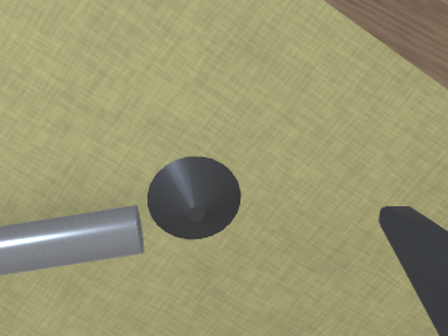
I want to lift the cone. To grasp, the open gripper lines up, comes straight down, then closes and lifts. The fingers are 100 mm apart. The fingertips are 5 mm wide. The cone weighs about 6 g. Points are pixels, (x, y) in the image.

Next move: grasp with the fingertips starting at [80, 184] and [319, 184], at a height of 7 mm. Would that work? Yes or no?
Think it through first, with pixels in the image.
Way in: clear.
The fingers overlap it by 2 mm from their tips.
They meet a corner or a slope.
That's too steep for friction to hold.
Answer: No
